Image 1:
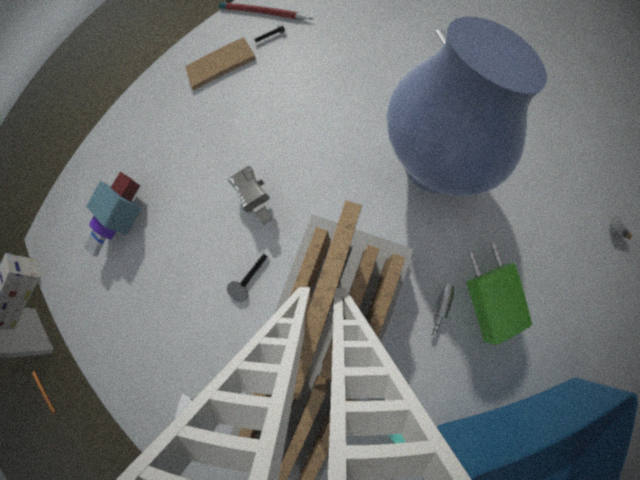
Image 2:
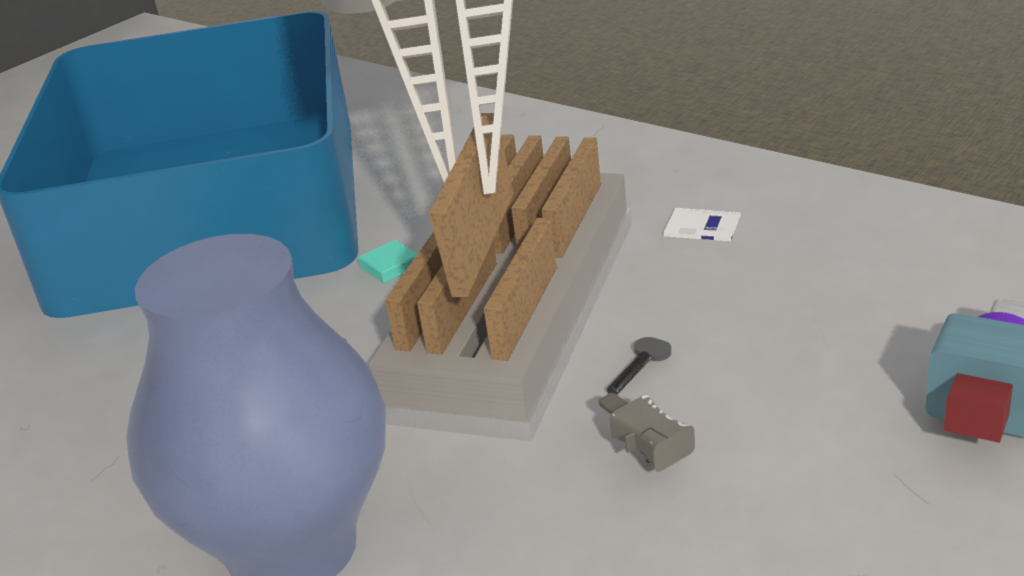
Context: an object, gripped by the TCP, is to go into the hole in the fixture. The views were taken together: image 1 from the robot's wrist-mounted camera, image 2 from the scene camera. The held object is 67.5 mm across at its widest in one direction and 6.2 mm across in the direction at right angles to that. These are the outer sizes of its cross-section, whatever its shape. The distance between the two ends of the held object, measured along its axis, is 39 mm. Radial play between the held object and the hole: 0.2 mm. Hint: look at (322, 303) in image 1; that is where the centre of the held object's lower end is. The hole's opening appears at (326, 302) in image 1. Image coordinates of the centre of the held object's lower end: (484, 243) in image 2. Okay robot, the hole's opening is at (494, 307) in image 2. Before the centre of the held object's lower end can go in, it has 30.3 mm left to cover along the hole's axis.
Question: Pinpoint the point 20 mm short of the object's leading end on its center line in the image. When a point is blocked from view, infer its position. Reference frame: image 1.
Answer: (322, 301)

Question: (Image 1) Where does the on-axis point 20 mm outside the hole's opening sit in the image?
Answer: (324, 303)

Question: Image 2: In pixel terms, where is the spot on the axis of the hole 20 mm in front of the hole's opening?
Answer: (488, 265)

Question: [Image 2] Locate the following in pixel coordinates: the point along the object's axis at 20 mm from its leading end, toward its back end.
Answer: (473, 201)

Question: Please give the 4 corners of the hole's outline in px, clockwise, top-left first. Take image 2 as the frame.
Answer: (512, 262), (526, 263), (474, 357), (458, 355)

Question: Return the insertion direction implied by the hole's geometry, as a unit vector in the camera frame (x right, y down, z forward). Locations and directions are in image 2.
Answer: [0.12, 0.84, 0.53]

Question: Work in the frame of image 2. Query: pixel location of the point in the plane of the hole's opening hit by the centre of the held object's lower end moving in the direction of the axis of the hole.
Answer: (493, 307)

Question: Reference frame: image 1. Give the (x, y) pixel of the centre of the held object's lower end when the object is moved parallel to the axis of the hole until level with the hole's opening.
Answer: (326, 302)

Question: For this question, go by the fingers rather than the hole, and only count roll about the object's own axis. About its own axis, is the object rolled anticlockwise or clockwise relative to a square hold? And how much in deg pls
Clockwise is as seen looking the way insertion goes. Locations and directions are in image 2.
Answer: 17° clockwise

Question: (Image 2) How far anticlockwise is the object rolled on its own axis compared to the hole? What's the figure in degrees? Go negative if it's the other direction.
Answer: 2

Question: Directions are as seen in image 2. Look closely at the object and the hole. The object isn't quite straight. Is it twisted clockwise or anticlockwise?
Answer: anticlockwise

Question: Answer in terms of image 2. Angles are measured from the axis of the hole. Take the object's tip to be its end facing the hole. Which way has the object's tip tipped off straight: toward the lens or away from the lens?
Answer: Away from the lens, by 5°.

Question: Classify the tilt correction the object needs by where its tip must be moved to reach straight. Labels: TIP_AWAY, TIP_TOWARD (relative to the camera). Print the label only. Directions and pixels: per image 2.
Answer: TIP_TOWARD

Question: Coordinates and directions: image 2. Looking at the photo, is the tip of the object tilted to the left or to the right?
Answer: To the right.

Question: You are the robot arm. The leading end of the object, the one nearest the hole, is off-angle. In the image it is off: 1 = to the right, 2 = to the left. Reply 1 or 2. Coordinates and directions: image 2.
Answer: 1
